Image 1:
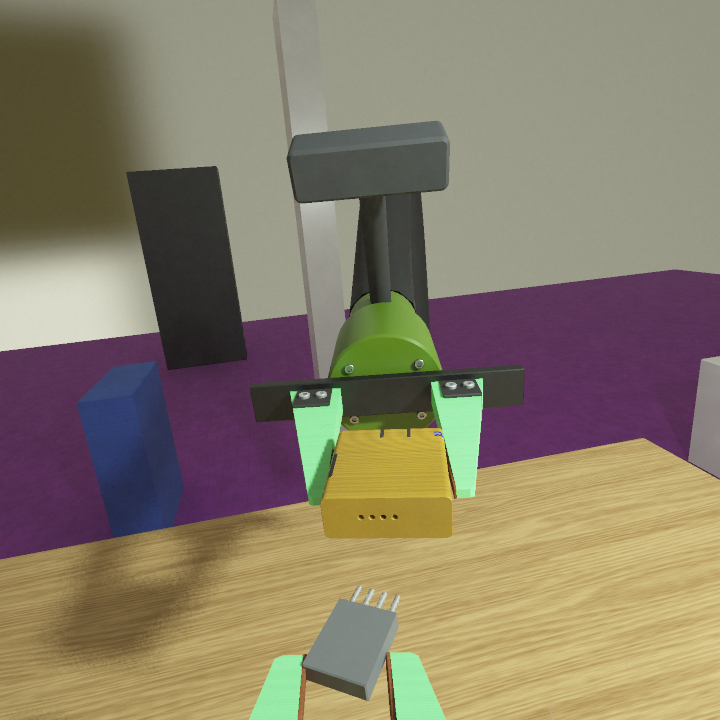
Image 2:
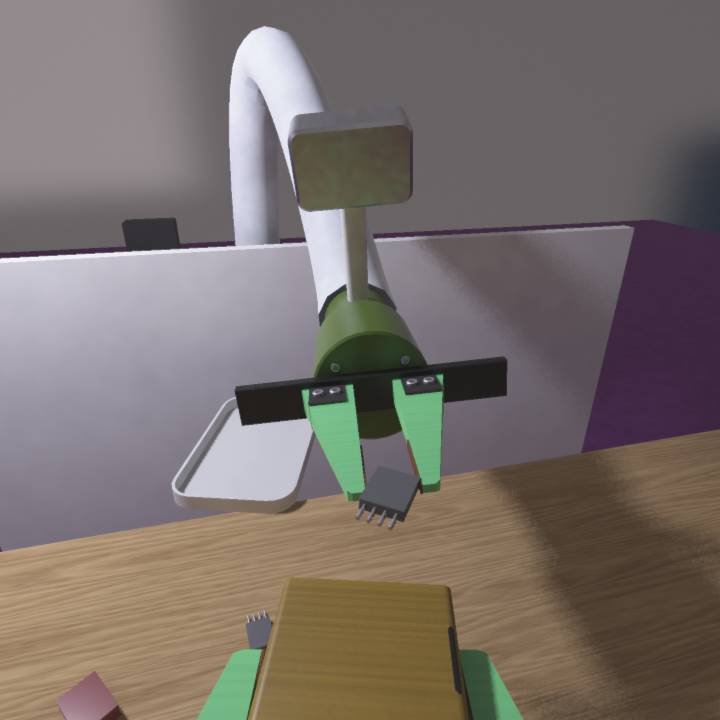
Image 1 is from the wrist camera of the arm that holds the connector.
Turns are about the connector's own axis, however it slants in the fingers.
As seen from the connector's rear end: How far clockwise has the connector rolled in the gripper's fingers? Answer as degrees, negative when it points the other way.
-8
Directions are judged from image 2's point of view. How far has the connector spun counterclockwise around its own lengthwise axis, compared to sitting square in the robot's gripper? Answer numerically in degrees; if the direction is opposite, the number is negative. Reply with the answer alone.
-8
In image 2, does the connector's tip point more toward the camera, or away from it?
toward
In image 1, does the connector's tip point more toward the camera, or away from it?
away
